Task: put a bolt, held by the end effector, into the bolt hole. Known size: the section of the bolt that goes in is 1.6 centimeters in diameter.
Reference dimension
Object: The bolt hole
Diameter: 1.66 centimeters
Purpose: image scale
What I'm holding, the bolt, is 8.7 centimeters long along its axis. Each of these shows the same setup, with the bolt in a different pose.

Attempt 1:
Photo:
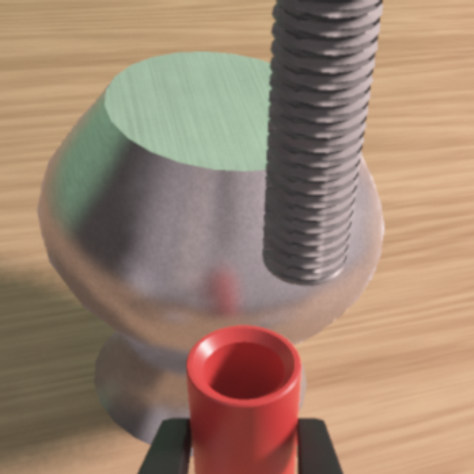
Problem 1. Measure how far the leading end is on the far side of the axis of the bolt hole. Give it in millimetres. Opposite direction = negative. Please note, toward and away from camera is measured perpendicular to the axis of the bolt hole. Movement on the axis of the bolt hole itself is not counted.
5.5
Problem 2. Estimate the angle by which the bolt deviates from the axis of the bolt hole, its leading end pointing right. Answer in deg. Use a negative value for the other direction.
-1.4
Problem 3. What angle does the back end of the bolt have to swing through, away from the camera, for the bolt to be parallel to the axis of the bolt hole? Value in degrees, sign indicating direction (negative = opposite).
2.7
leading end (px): (303,259)

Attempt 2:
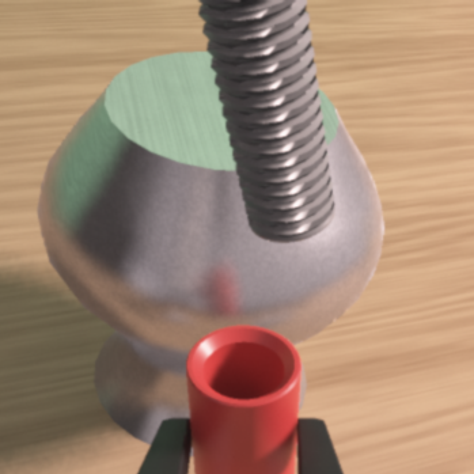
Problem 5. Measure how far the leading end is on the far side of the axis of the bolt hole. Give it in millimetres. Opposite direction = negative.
5.4
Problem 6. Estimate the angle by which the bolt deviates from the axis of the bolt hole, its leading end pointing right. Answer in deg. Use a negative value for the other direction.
11.0
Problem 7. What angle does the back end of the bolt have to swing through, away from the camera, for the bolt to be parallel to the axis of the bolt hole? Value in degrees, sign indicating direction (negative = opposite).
0.3
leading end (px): (292,217)

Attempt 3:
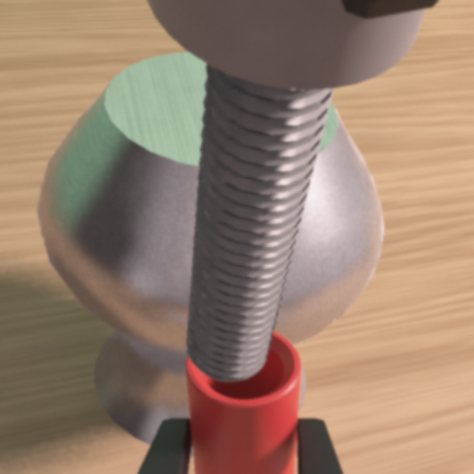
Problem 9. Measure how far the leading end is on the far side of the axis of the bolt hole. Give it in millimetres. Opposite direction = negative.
-4.3
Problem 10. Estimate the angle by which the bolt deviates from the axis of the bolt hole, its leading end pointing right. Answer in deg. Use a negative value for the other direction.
-6.0
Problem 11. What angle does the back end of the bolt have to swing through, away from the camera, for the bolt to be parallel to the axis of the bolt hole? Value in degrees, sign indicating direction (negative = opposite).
14.9
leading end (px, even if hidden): (227,347)

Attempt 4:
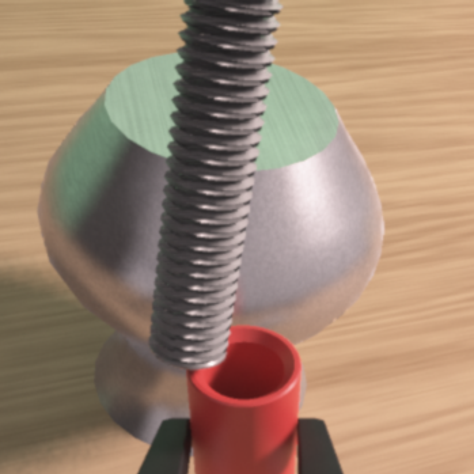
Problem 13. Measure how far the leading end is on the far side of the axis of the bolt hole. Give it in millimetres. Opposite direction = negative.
2.2
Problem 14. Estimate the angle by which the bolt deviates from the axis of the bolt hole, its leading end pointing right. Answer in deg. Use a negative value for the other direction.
-9.7
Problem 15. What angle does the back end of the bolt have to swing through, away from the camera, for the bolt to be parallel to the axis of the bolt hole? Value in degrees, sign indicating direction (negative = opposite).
-12.4
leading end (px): (187,349)

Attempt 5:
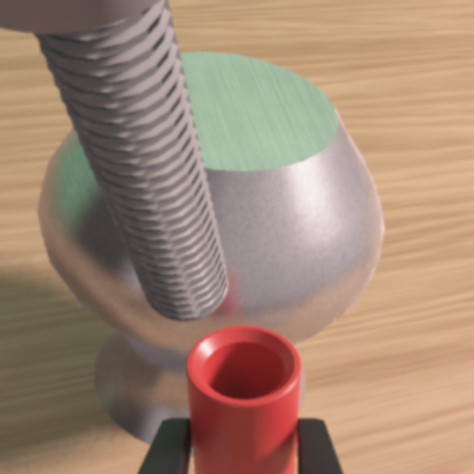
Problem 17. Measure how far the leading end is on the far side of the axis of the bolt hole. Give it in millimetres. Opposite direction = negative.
3.2
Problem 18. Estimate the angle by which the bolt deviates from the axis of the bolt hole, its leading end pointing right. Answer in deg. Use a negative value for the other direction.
6.0
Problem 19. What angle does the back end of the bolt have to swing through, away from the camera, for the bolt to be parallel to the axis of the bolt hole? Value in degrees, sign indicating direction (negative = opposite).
20.7
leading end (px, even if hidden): (187,286)

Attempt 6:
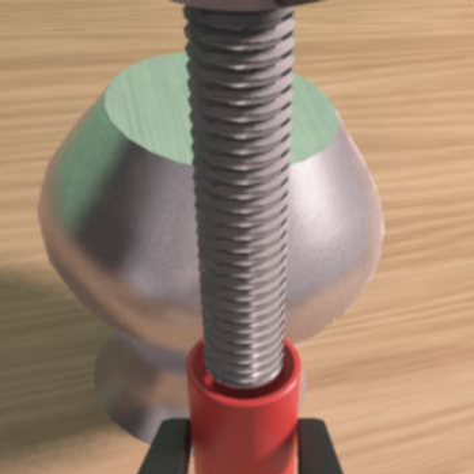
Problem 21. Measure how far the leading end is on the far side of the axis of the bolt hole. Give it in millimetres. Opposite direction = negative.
0.0
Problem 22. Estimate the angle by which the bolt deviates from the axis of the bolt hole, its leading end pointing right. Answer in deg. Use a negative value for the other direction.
0.0
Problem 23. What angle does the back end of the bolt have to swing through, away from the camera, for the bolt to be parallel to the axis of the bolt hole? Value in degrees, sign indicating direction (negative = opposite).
0.0
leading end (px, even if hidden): (243,362)

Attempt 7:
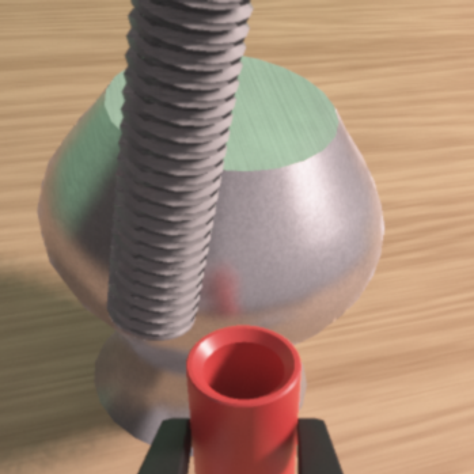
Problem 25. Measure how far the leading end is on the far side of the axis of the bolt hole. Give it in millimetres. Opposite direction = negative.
-5.7
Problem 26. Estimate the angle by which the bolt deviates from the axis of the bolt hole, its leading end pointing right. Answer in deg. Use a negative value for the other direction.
-10.7
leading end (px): (151,312)

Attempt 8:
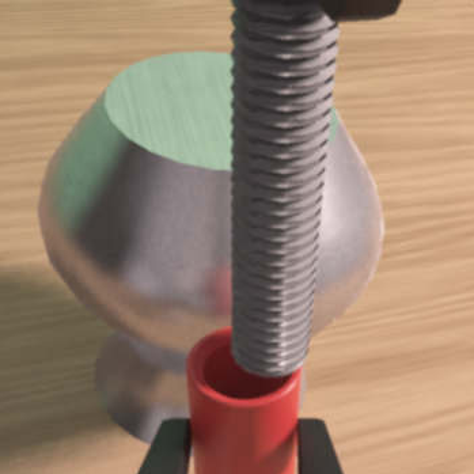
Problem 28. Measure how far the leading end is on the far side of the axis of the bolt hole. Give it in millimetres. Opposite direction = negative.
2.7
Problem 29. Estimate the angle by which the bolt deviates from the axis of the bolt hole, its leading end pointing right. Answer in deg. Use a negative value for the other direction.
-1.1
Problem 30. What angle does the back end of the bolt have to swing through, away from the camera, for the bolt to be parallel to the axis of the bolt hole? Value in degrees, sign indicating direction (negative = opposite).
0.2
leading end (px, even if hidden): (269,351)
